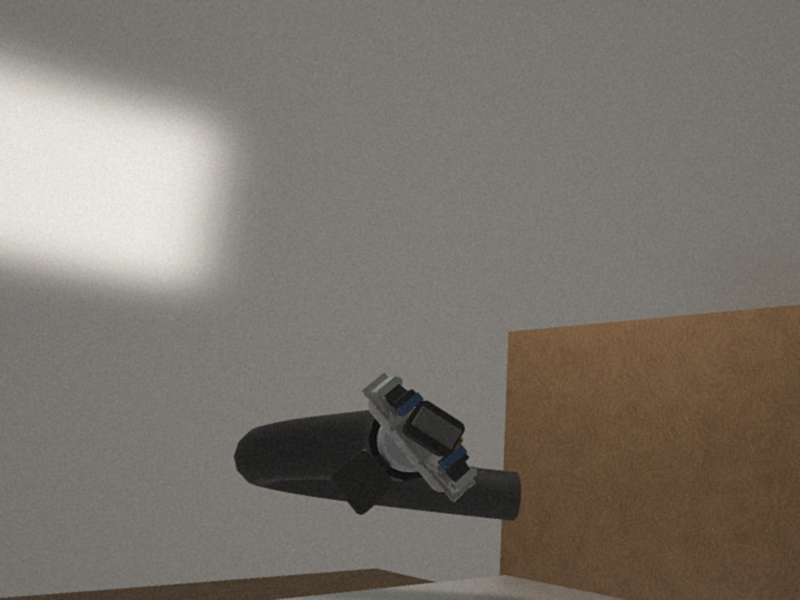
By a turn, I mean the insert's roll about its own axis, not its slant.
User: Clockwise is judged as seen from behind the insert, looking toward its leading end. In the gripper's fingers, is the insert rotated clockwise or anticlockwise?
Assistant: Clockwise
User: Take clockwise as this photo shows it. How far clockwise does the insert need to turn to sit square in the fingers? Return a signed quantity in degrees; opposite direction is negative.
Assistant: 18
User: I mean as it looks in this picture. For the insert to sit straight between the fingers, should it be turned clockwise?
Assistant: Yes
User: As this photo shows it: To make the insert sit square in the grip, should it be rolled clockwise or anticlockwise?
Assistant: Clockwise
